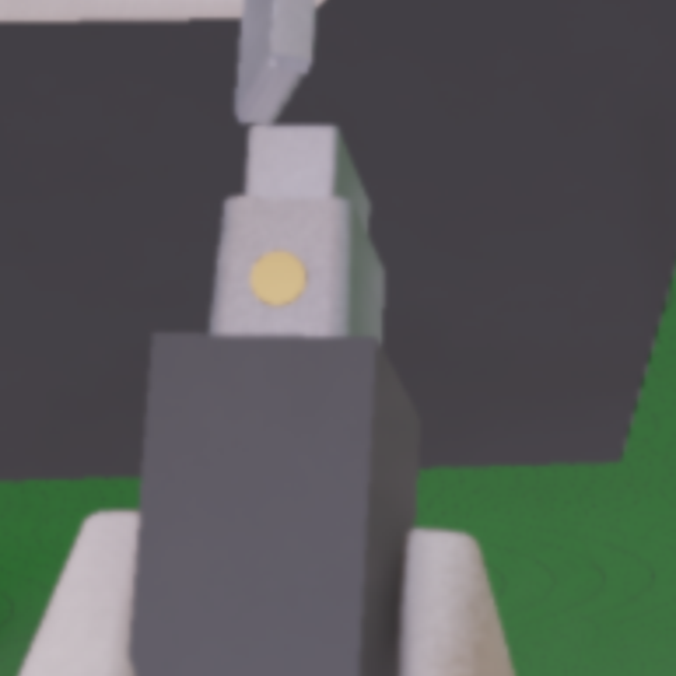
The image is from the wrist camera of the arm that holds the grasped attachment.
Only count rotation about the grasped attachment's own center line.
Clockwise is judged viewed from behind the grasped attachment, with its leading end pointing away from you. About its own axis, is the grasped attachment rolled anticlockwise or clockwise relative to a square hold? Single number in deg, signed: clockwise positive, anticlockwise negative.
-12
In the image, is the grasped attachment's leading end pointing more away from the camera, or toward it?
Away
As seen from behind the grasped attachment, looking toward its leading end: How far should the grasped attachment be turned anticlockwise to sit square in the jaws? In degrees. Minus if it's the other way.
-12
